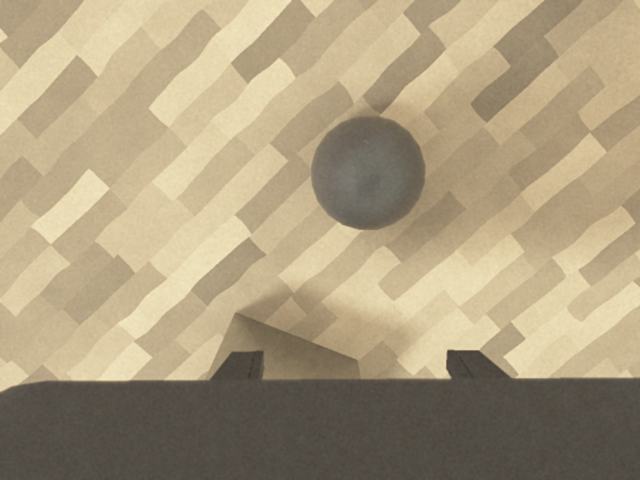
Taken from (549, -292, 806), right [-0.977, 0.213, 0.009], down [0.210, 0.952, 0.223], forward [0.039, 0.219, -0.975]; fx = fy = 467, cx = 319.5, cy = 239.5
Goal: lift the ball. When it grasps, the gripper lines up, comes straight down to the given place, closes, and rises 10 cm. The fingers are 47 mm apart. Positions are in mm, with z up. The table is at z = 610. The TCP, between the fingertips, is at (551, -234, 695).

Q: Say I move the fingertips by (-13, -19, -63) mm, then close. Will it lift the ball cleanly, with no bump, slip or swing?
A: No.

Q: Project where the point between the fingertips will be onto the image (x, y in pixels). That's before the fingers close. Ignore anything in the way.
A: (364, 229)
